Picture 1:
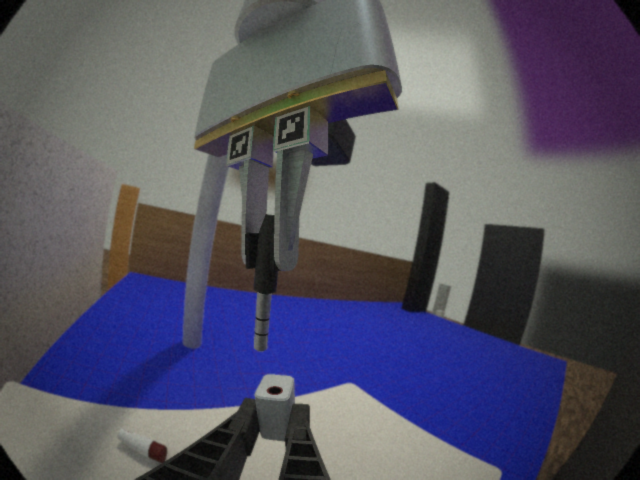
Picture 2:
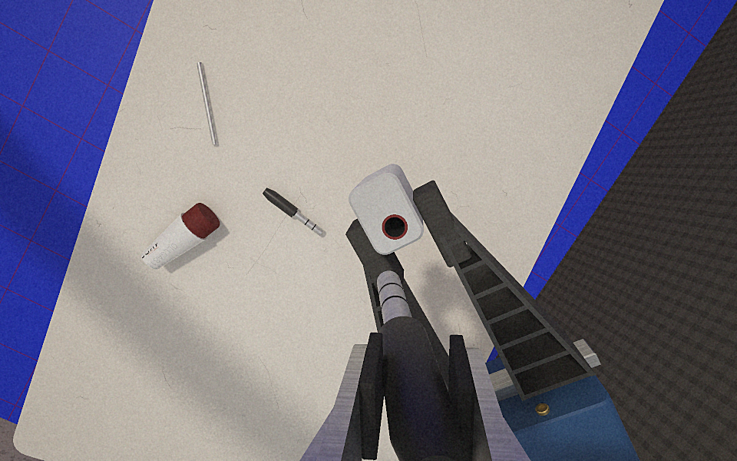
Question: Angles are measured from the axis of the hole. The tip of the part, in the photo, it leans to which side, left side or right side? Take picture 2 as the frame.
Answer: left

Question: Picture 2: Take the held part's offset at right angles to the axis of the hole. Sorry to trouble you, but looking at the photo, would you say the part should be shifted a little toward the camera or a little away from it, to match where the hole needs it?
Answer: toward

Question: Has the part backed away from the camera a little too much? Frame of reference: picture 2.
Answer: Yes
